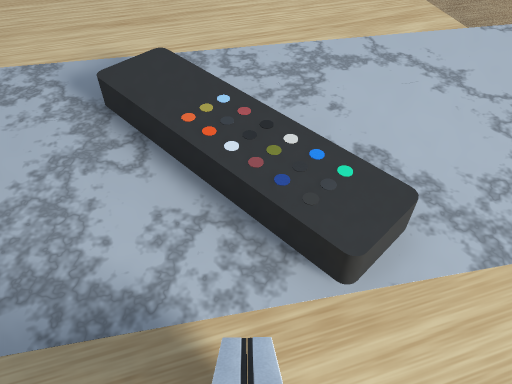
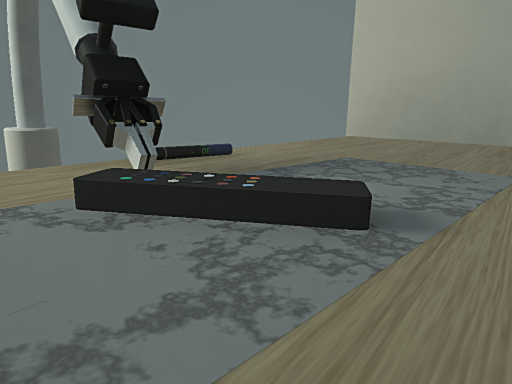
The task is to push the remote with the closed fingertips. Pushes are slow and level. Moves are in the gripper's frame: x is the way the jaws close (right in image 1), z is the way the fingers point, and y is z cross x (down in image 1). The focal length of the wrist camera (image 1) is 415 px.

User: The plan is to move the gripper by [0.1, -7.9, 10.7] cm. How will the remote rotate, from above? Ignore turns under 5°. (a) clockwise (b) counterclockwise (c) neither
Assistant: b
